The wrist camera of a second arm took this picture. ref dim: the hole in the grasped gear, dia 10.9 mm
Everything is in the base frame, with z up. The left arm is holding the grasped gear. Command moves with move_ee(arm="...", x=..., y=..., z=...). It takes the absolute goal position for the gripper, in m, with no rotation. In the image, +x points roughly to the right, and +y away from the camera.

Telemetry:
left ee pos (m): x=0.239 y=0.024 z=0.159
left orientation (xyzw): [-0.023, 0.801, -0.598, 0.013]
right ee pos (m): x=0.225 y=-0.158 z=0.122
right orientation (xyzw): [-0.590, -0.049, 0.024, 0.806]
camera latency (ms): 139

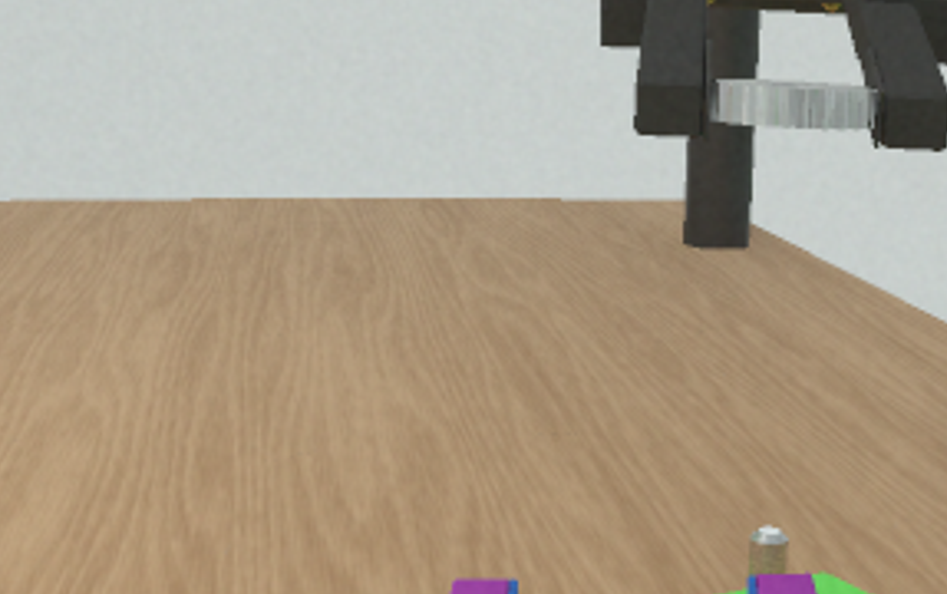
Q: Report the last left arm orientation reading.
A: [-0.023, 0.801, -0.598, 0.013]
